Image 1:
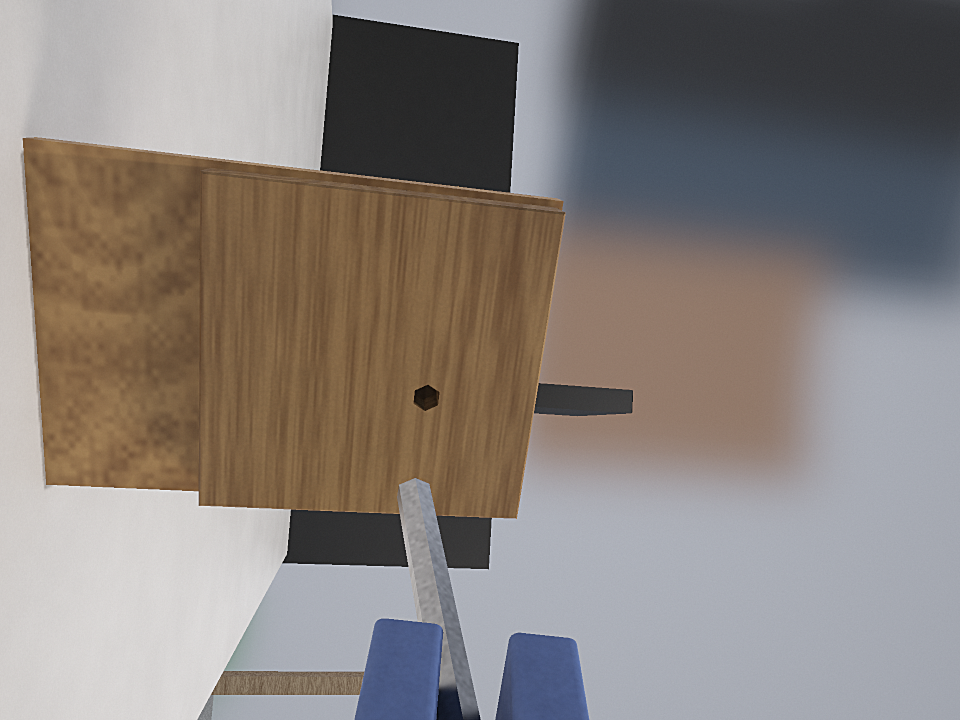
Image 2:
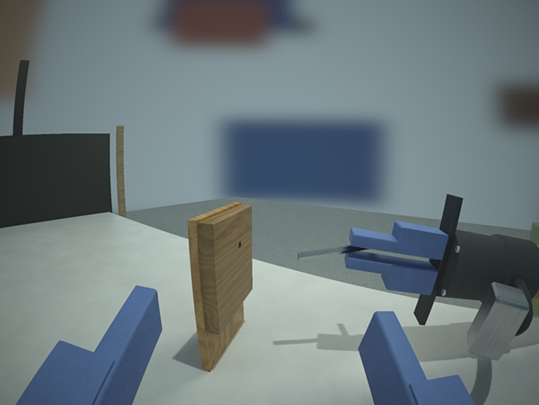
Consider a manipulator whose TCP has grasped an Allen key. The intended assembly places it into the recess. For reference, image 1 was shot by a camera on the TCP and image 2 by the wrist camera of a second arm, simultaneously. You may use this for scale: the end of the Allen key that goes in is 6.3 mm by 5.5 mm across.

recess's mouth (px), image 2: [239, 245]
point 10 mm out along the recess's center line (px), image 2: [252, 246]
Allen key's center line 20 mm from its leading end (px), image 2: [323, 252]
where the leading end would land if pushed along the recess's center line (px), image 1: [404, 396]
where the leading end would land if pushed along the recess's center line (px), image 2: [240, 251]
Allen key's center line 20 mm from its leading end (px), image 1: [430, 581]
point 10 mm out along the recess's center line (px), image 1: [429, 414]
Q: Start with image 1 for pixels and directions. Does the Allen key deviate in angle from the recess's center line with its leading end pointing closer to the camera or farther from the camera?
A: closer
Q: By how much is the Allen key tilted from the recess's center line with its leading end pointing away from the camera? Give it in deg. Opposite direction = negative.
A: -18
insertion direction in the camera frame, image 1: [-0.13, -0.32, 0.94]
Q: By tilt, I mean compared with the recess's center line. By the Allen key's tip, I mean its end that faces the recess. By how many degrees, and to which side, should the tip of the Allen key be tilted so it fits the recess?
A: 4° to the right
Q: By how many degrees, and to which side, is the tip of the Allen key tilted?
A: 4° to the left
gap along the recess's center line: 45 mm
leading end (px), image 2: [297, 256]
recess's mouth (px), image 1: [426, 397]
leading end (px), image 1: [412, 489]
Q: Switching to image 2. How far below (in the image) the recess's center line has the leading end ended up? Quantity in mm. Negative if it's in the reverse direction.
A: 5
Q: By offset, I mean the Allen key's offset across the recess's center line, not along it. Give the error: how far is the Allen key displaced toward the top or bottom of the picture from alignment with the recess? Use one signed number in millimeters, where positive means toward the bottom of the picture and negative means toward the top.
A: +5 mm
